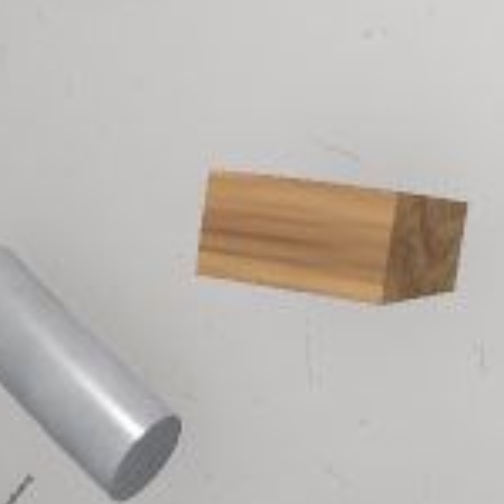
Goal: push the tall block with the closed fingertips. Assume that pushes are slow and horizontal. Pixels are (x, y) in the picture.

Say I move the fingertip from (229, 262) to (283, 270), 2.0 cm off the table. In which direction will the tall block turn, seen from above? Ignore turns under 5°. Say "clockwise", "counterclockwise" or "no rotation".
counterclockwise
